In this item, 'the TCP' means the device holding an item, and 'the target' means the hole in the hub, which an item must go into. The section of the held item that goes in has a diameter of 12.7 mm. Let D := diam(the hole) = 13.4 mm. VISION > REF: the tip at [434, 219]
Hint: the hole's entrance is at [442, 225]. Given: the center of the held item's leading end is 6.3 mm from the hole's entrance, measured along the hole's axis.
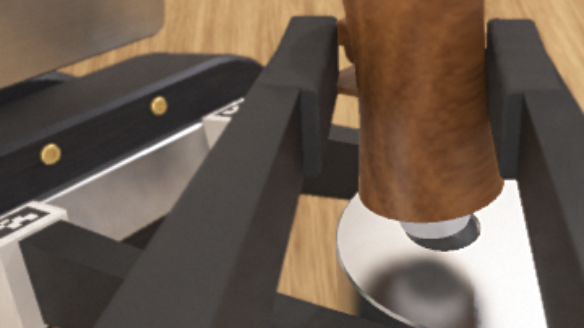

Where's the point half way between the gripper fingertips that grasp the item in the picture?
[412, 55]
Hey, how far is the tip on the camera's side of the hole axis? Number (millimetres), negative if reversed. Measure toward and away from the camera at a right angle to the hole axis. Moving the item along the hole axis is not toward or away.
7
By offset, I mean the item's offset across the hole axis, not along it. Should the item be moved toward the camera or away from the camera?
away from the camera
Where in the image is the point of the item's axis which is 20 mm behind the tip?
[424, 114]
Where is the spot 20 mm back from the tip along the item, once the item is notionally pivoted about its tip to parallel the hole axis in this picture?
[437, 119]
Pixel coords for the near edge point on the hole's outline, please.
[442, 249]
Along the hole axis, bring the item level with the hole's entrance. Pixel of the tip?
[433, 249]
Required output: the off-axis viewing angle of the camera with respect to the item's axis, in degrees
60
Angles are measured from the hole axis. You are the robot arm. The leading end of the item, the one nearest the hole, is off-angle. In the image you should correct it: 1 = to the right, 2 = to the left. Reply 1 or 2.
2
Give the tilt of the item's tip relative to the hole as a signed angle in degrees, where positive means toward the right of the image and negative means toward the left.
+6°
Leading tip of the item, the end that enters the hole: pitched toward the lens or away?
Toward the lens
